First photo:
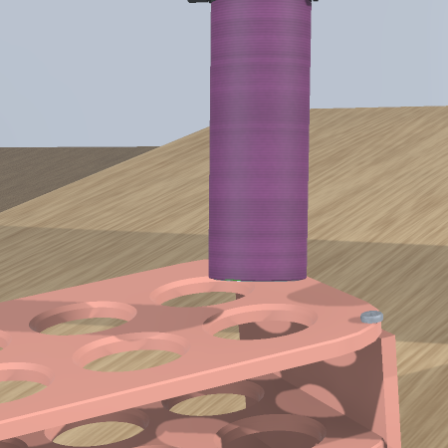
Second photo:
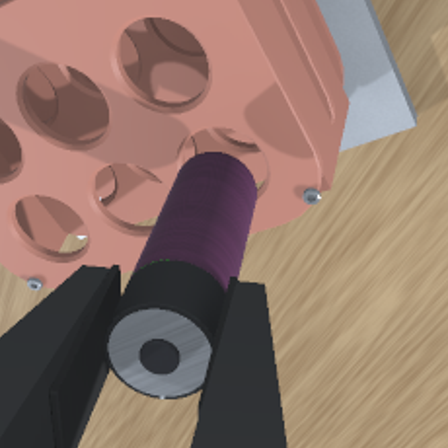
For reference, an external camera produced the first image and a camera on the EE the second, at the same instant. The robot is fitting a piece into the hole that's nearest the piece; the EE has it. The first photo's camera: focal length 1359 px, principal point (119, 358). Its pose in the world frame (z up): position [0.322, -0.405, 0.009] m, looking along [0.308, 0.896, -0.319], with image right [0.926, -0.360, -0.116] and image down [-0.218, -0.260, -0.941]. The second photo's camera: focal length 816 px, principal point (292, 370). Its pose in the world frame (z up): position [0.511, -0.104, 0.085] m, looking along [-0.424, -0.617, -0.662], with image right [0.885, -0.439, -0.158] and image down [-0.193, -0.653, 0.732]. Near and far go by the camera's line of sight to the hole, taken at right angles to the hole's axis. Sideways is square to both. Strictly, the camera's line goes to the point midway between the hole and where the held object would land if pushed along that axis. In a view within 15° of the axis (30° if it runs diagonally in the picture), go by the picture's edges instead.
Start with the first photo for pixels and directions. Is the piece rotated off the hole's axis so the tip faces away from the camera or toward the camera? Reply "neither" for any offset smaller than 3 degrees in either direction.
Toward
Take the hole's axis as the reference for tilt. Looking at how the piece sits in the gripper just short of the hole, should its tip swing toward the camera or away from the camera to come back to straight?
Its tip should swing 13° away from the camera.
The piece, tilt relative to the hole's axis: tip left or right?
Left
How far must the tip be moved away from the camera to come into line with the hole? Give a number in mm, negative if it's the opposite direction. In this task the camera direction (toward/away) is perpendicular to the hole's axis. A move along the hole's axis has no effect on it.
0
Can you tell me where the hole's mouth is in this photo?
(259, 321)
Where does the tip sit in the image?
(257, 279)
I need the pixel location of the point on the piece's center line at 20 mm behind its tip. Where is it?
(258, 171)
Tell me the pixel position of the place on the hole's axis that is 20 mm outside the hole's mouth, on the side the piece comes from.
(250, 218)
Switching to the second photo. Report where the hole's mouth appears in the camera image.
(223, 168)
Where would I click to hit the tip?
(216, 190)
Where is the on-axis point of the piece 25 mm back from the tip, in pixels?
(199, 241)
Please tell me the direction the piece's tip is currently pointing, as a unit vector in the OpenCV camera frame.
[0.06, -0.58, 0.82]
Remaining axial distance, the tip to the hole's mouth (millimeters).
8 mm
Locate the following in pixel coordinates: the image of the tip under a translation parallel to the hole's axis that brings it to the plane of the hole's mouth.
(224, 169)
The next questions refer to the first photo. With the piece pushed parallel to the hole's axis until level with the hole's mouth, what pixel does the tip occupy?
(260, 321)
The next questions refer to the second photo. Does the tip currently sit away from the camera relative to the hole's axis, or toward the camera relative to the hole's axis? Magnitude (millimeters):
0 mm
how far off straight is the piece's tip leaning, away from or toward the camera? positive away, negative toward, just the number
+14°
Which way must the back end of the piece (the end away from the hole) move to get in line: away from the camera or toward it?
Away from the camera
